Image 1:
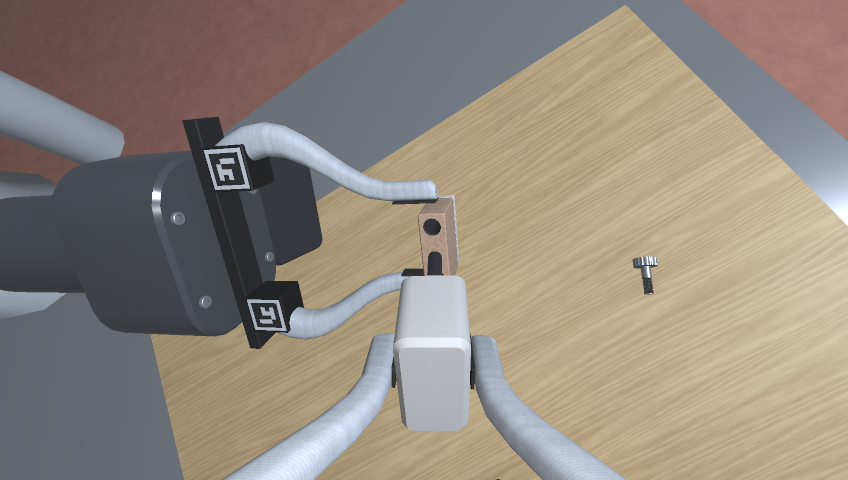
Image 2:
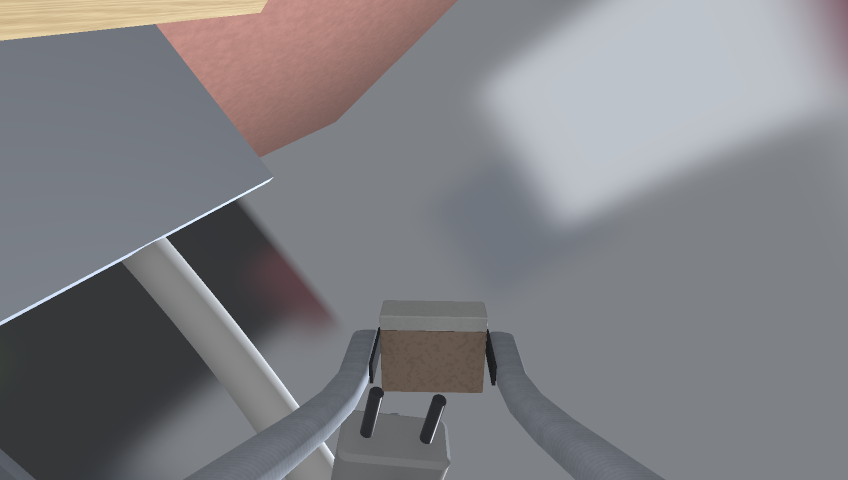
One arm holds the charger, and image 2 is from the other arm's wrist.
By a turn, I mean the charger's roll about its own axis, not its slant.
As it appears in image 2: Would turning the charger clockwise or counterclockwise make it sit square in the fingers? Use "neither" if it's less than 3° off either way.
neither
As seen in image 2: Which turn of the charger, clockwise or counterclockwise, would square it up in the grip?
counterclockwise
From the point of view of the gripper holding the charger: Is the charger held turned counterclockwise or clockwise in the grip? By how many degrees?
counterclockwise, 2°
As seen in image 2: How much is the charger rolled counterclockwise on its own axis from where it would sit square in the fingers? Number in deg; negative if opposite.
-2
